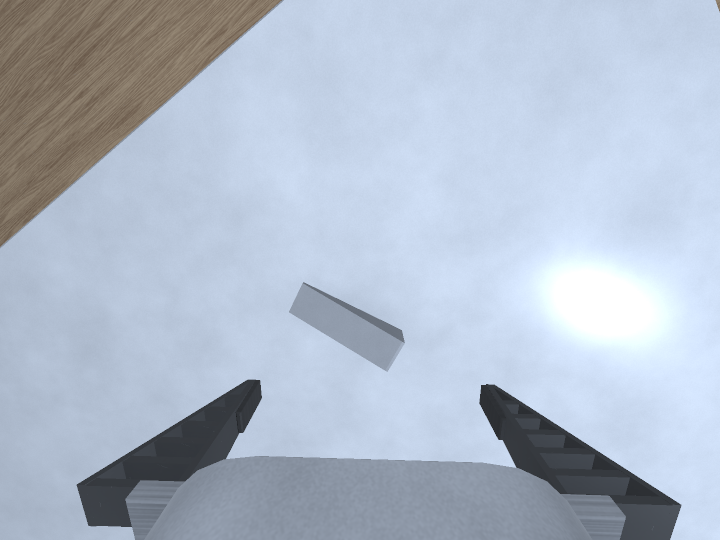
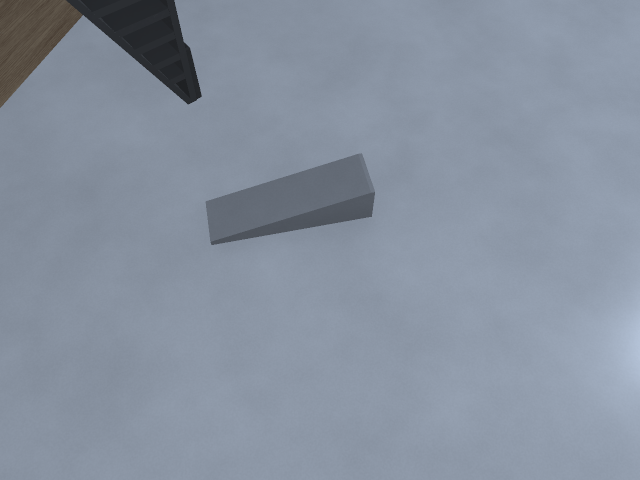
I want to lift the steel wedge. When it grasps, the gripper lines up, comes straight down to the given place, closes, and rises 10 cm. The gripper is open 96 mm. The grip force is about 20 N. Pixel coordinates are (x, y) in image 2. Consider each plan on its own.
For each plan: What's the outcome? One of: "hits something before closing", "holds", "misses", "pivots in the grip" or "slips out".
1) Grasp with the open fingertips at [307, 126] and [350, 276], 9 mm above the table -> holds
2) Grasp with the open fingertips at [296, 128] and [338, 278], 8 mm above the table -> holds
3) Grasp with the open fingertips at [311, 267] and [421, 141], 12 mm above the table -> slips out
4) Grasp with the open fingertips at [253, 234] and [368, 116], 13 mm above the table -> slips out
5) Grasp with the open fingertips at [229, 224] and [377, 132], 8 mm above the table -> slips out
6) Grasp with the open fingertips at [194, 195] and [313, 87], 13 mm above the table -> misses
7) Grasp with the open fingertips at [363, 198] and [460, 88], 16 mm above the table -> hits something before closing
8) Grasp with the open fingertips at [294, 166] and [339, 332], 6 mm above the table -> holds
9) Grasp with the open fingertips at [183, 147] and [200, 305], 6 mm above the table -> misses
